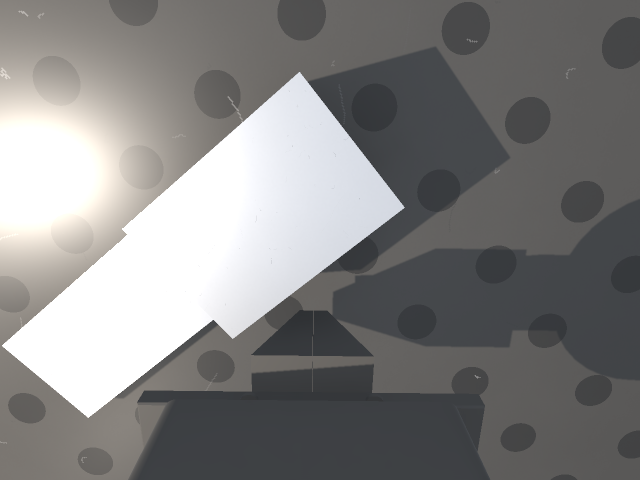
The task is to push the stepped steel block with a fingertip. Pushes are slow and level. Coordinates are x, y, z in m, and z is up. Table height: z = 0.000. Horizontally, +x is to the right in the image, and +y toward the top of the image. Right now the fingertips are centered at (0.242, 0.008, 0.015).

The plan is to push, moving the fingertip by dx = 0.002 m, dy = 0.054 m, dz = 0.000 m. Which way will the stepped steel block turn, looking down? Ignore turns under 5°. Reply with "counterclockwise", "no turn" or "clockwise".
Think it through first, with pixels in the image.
The push goes from (313, 323) to (318, 195).
In the image, it goes mostly up.
The center of mass is at (226, 235). Projected to the push's height, it's at (228, 231).
The push's line passes right of the center of mass.
Pushing up, right of the center of mass, turns it counterclockwise.
Answer: counterclockwise

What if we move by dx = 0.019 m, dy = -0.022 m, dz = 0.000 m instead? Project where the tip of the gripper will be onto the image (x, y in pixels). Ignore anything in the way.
(356, 368)

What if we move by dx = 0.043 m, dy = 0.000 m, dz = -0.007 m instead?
(412, 314)
